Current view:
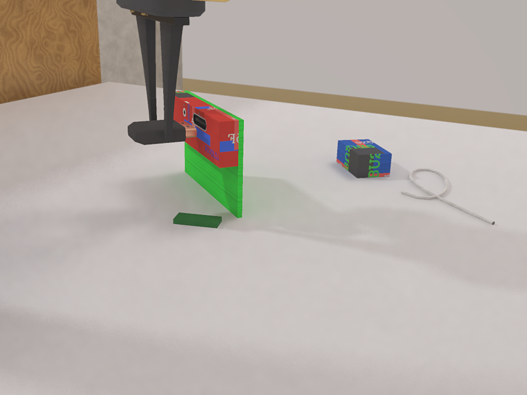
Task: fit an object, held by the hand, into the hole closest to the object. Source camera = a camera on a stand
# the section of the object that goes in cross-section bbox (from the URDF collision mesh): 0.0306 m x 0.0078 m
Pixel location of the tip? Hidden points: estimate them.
(190, 129)
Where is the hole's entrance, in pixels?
(199, 121)
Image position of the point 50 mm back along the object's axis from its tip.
(132, 133)
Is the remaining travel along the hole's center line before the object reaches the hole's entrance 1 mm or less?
No
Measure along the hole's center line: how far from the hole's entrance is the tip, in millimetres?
7.9 mm
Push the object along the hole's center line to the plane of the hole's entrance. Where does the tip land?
(199, 128)
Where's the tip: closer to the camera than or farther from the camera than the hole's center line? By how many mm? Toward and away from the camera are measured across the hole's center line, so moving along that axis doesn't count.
Can't tell exactly from this view: probably between 6.0 mm closer and 6.0 mm farther. I'd look again from closer, or from another side.
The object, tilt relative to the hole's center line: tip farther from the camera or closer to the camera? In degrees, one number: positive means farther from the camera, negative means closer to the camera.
0.4
